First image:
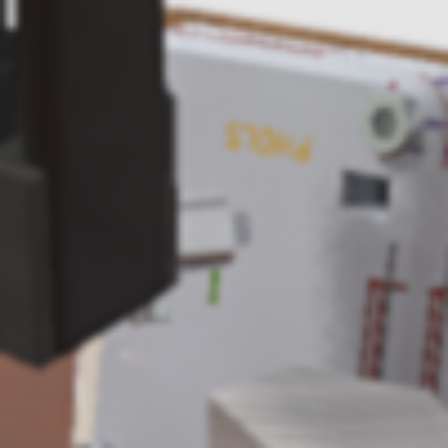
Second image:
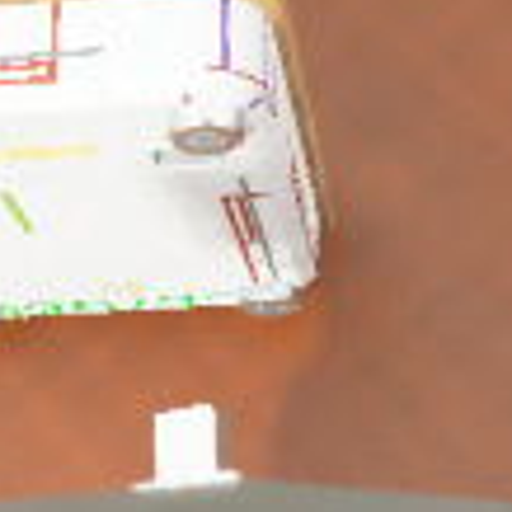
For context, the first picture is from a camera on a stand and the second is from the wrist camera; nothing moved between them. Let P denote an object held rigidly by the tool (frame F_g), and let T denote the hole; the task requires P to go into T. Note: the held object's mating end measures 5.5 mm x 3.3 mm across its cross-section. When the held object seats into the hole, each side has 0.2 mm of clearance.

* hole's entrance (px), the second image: [186, 159]
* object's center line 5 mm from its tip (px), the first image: [199, 234]

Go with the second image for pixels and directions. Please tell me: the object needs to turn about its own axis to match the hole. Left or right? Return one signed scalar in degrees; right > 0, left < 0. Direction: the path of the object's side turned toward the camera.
18

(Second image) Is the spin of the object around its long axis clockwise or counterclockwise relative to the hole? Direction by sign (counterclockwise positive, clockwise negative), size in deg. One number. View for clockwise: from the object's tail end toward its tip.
18
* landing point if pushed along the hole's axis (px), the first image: [362, 219]
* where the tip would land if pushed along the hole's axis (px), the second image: [192, 171]

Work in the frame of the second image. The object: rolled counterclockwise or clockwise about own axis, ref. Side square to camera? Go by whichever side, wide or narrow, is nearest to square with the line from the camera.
counterclockwise
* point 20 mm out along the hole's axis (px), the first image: [246, 203]
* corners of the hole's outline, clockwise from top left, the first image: [343, 171], [389, 180], [385, 215], [340, 206]
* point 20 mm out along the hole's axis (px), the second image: [186, 375]
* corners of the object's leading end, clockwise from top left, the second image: [154, 414], [212, 403], [229, 412], [172, 423]

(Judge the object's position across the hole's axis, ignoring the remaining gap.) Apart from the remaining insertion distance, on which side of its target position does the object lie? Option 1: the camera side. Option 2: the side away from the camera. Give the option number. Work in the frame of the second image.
2

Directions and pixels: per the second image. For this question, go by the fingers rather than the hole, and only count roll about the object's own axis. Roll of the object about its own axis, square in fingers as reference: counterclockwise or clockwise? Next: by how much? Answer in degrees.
counterclockwise, 27°
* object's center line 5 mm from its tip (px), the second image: [194, 471]
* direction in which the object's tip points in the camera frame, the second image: [-0.04, -0.92, 0.38]
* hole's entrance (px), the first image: [364, 193]
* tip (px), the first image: [228, 231]
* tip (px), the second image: [192, 413]
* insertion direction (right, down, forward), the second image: [0.00, -0.93, 0.37]
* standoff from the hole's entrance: 23 mm

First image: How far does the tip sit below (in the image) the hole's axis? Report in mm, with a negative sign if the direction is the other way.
3

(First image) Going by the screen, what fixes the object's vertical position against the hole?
Bring it higher
